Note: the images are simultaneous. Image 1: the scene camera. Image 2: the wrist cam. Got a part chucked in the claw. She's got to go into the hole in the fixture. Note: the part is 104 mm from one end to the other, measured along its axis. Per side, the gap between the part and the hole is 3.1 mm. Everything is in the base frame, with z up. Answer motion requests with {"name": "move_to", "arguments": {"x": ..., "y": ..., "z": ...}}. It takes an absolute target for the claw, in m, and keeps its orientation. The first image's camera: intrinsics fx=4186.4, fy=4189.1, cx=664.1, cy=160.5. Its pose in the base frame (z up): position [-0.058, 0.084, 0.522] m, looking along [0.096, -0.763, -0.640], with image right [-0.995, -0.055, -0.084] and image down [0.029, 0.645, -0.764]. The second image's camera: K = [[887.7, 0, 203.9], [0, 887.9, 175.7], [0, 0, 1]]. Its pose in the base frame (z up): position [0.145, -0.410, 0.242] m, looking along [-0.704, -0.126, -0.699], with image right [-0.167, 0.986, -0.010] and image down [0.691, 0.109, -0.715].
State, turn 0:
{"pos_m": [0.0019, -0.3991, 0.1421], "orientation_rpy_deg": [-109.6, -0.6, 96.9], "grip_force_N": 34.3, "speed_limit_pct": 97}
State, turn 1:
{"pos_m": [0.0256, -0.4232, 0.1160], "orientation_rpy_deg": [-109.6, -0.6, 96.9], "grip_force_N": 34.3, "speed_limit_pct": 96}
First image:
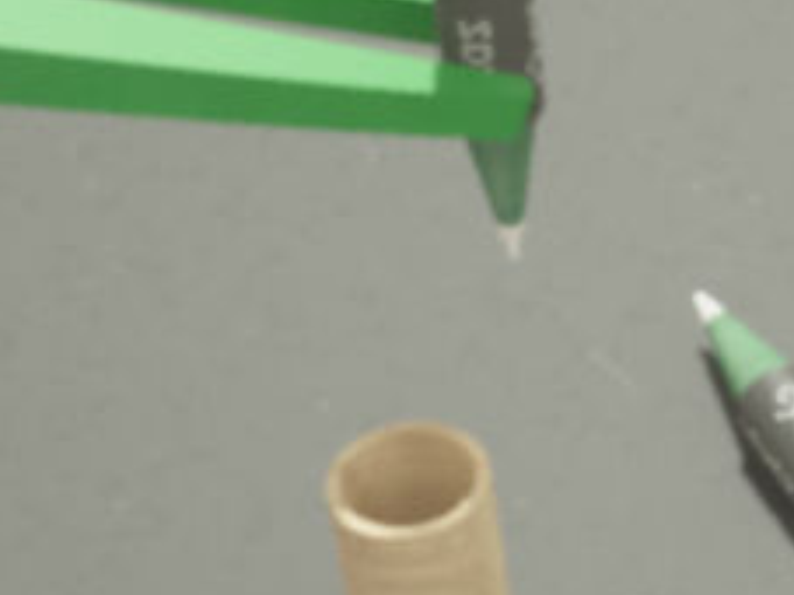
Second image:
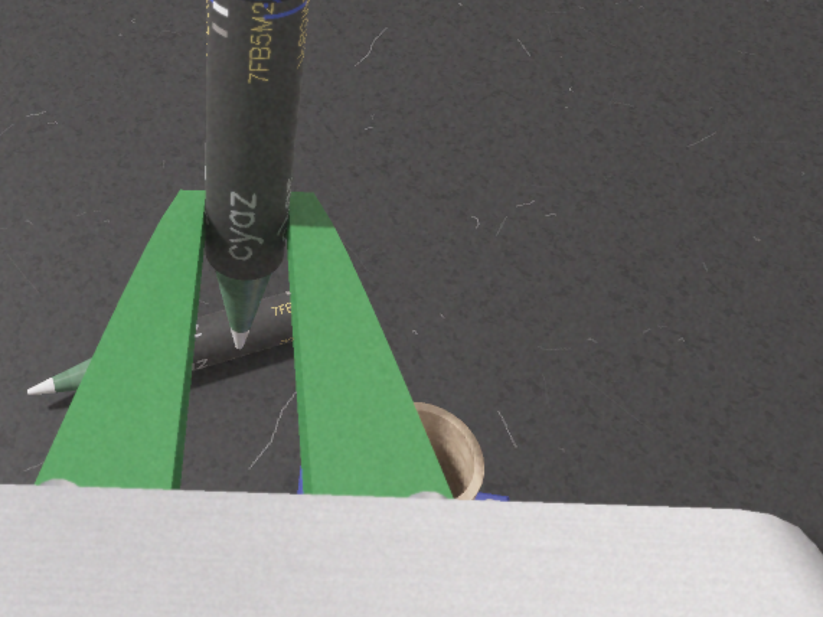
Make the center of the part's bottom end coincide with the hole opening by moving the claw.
{"name": "move_to", "arguments": {"x": 0.0401, "y": -0.3819, "z": 0.1061}}

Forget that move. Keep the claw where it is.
{"name": "move_to", "arguments": {"x": 0.0256, "y": -0.4232, "z": 0.1160}}
